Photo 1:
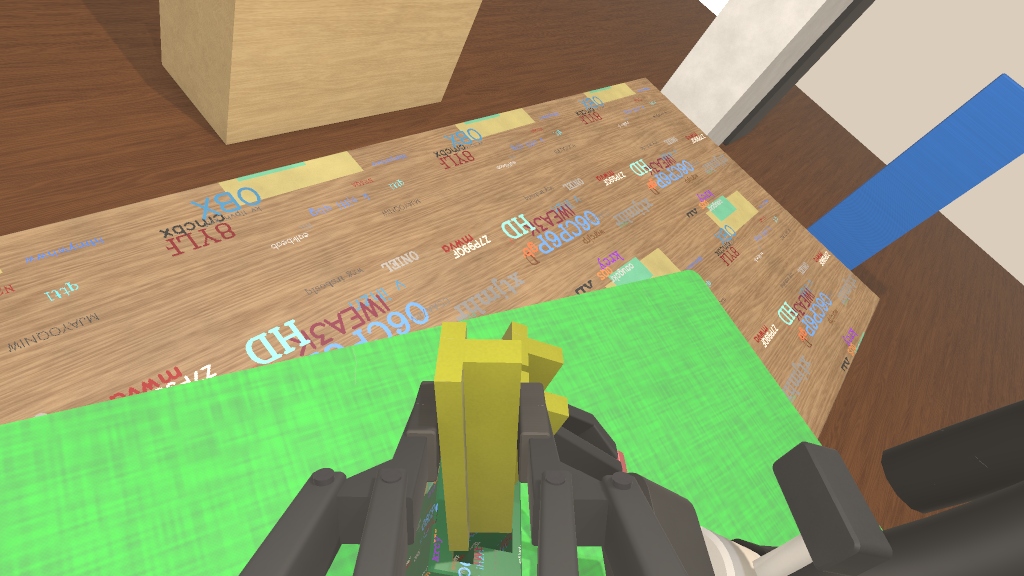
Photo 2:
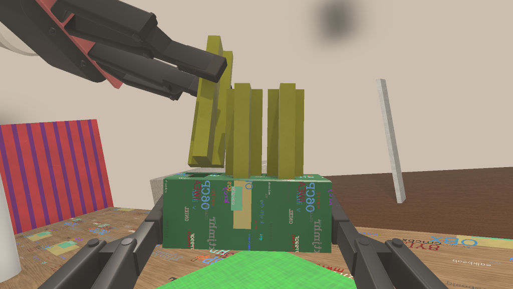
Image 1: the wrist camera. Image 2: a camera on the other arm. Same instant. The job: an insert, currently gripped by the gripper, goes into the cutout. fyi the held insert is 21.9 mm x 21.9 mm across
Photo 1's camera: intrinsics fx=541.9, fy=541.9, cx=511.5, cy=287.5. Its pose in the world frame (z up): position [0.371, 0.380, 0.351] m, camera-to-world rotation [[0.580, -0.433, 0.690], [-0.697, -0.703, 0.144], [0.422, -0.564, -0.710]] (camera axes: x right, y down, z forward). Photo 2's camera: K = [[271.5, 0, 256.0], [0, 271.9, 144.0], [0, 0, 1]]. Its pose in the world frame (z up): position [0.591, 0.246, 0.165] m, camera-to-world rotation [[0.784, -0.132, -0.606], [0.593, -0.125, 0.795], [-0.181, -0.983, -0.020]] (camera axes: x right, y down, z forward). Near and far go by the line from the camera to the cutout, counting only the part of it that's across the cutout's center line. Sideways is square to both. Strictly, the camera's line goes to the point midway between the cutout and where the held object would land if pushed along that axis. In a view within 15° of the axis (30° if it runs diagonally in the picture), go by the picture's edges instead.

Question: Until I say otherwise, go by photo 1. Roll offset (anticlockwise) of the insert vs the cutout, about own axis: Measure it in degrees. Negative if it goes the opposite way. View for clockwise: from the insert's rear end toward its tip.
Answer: 0.0

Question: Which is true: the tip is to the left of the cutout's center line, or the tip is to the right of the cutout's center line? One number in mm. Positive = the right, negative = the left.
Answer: -3.8

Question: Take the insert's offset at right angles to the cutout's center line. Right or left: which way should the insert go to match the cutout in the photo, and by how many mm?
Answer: Right, 3.8 mm

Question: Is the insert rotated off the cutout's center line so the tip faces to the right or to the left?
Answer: right

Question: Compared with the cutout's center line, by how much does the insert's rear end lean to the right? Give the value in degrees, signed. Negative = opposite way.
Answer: -17.9
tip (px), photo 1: (481, 521)
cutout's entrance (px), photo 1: (484, 534)
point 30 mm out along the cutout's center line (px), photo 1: (516, 495)
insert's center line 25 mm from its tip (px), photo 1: (481, 483)
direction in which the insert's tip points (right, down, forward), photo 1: [-0.03, 0.78, 0.63]
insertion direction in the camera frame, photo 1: [-0.39, 0.71, 0.58]
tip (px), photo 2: (203, 162)
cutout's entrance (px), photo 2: (200, 175)
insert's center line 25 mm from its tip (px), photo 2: (207, 125)
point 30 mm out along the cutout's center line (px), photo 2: (201, 124)
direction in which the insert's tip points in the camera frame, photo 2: [-0.04, 0.93, -0.38]
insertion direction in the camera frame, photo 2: [-0.01, 1.00, -0.01]
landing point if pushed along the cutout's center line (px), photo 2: (203, 174)
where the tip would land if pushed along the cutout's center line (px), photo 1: (474, 530)

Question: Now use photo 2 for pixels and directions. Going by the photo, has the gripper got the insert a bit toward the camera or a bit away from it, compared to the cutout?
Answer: A bit away from the camera, 3.6 mm.

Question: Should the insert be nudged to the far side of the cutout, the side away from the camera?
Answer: No

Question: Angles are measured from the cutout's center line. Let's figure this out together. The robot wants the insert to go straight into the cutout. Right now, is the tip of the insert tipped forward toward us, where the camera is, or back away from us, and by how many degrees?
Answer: Forward toward us, 20.8 degrees.

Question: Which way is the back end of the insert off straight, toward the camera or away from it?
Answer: Away from the camera, by 20.8°.
